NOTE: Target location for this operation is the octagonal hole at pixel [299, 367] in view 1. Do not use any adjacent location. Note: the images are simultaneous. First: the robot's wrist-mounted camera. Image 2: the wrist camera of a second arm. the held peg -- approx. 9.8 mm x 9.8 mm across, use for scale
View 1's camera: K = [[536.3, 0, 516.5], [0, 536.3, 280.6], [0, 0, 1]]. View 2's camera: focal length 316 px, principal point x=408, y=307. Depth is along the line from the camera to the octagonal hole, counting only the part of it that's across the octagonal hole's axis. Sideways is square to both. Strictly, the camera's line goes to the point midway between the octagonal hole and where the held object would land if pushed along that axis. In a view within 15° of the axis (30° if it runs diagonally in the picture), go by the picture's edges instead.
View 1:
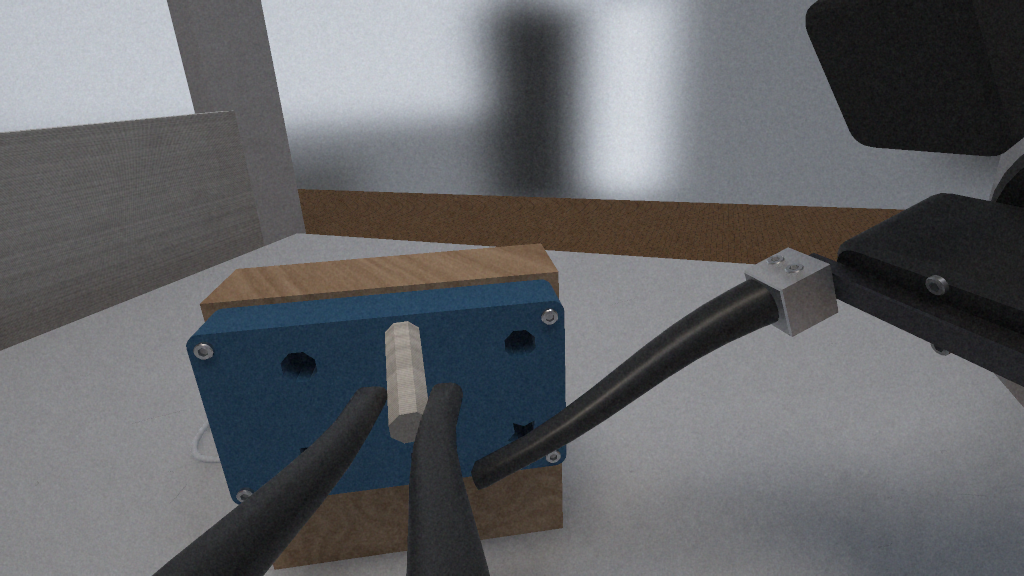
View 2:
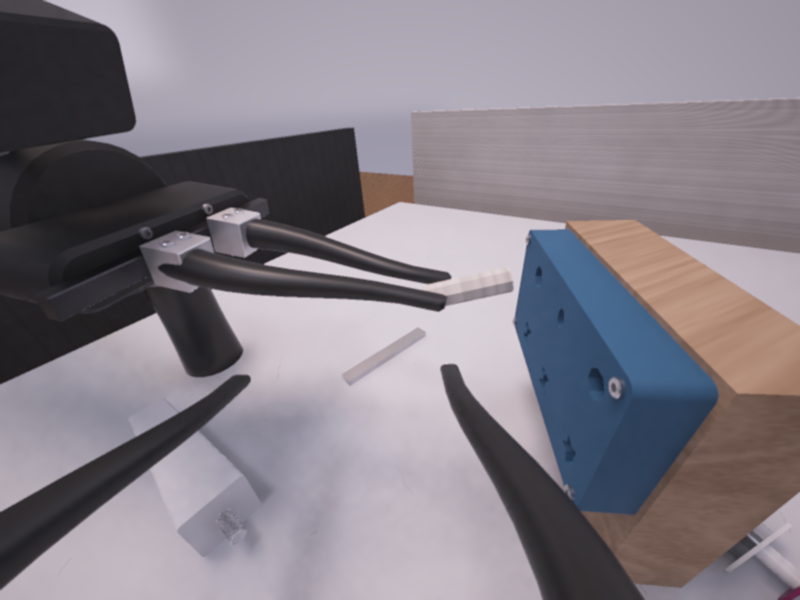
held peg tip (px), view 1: x=402, y=335
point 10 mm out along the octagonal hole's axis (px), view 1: x=291, y=383
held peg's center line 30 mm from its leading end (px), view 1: x=409, y=409
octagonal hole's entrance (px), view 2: x=538, y=277
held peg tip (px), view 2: x=510, y=279
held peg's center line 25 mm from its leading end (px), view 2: x=449, y=292
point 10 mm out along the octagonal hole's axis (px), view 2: x=519, y=277
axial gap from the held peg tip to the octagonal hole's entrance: 23.8 mm
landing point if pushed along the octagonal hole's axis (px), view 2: x=571, y=279
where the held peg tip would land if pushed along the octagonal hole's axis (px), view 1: x=407, y=303
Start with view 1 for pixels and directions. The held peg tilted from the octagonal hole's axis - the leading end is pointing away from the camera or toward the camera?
toward
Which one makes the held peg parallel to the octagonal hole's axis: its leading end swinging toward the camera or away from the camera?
away
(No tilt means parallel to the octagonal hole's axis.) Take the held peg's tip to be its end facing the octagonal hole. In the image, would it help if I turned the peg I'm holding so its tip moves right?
Yes
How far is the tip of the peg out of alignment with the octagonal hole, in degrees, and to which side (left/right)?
9 degrees, left
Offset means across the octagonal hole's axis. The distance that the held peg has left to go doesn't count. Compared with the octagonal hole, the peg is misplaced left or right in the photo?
Right
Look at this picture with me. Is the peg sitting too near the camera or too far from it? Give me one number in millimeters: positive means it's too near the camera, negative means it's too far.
+33.7 mm
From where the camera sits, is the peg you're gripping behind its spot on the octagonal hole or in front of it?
In front
